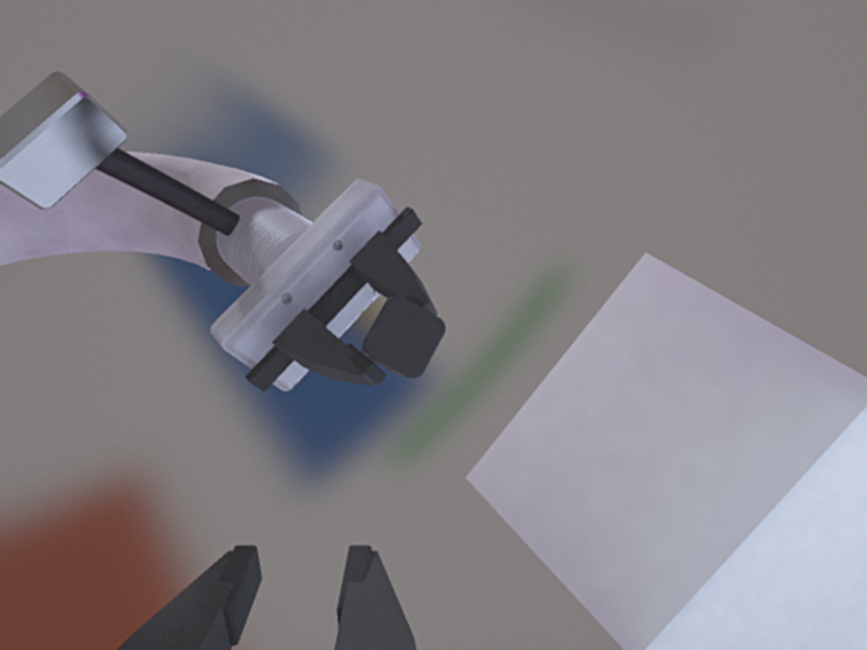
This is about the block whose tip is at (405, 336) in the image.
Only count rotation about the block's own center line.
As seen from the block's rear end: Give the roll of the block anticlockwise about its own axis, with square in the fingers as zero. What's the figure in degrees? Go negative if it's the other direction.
-13
